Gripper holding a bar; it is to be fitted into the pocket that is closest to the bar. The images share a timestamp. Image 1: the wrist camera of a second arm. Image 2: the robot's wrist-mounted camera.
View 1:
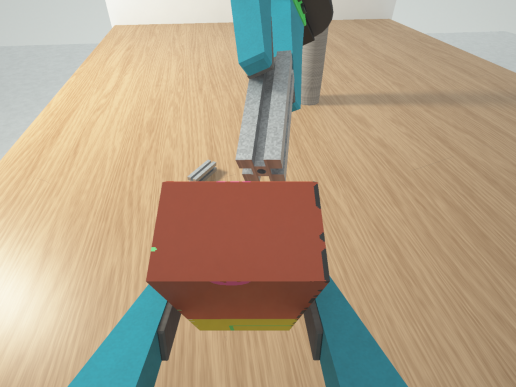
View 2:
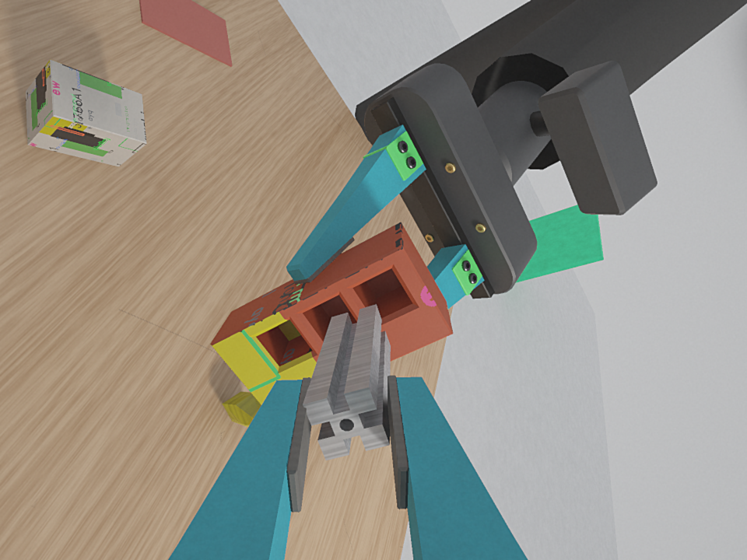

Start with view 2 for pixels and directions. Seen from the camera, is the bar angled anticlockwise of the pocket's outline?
No
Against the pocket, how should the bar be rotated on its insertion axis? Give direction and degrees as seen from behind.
Anticlockwise 12°
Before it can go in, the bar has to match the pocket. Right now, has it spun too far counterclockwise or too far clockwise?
clockwise
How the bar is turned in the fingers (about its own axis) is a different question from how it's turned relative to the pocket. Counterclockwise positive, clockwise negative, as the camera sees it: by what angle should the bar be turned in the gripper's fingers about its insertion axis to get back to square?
-17°
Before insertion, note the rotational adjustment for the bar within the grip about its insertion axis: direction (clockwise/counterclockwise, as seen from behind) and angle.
Clockwise, 17°
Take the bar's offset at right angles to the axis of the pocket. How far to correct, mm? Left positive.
-6.2 mm
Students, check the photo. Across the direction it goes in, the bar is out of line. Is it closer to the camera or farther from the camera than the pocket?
Farther
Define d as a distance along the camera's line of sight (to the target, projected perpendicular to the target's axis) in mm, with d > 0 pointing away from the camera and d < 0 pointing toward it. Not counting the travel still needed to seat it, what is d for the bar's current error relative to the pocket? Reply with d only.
3.6
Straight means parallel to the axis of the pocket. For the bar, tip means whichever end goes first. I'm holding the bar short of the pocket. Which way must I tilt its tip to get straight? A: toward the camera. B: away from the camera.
A
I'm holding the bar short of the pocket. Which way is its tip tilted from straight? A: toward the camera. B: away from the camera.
B
